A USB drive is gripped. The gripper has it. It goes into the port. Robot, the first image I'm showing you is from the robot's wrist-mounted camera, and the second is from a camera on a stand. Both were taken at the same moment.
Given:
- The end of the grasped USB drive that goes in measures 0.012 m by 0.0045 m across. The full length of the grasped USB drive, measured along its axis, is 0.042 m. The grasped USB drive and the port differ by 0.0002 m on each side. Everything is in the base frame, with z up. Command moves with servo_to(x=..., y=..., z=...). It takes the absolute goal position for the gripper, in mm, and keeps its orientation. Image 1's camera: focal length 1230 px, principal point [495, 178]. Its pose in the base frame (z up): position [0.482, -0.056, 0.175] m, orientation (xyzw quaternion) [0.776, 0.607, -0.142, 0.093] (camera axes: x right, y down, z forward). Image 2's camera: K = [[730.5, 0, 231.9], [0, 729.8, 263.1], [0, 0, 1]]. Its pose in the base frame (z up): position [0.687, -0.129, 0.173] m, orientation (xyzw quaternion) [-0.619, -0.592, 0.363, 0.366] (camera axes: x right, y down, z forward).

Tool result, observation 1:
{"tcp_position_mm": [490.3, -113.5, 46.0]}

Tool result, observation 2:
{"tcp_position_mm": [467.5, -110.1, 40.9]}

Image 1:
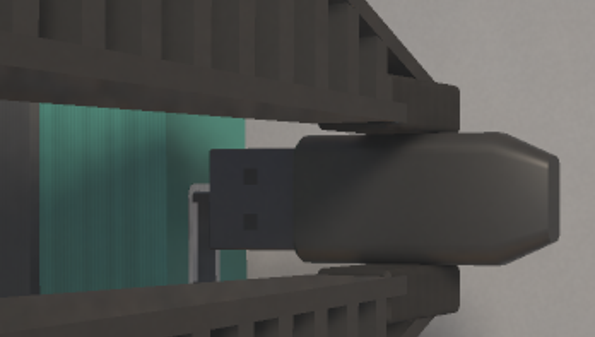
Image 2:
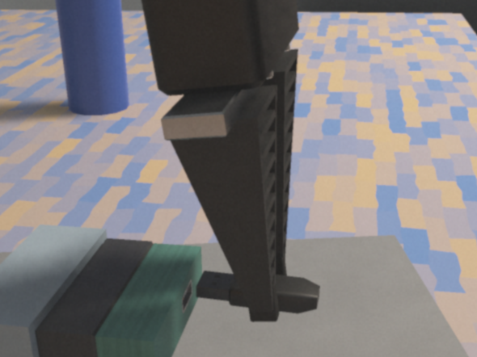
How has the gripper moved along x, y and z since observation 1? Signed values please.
[-22.8, 3.4, -5.1]

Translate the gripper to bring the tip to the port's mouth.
servo_to(x=471.8, y=-114.7, z=38.5)
